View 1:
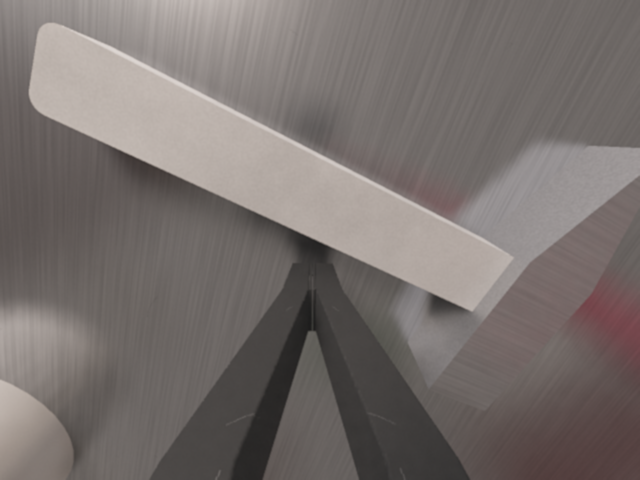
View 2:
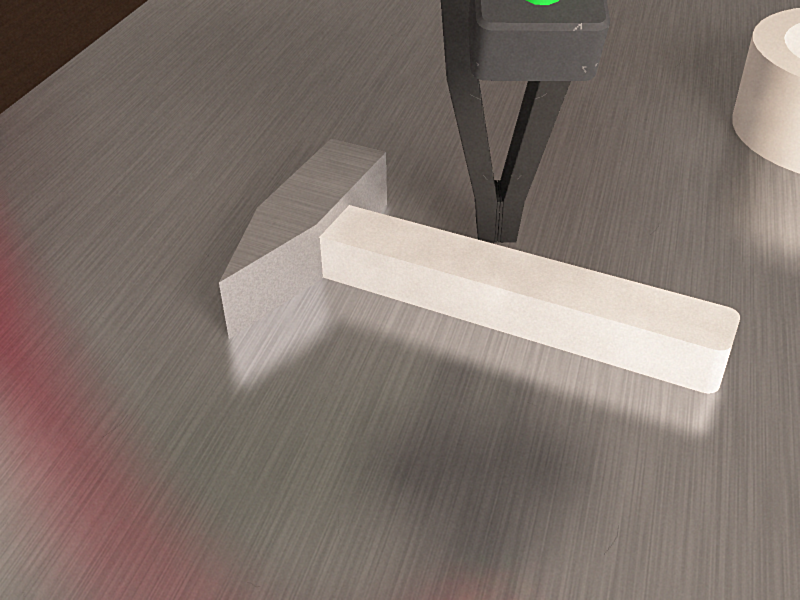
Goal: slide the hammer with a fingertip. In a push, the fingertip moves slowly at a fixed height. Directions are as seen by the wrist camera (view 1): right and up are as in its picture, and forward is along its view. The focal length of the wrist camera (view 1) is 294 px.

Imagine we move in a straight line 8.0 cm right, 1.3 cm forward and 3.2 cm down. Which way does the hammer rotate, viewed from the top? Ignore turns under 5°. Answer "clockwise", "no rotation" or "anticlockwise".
anticlockwise

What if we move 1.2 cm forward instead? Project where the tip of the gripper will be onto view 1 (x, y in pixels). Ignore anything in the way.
(313, 278)

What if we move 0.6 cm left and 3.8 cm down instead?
(298, 373)
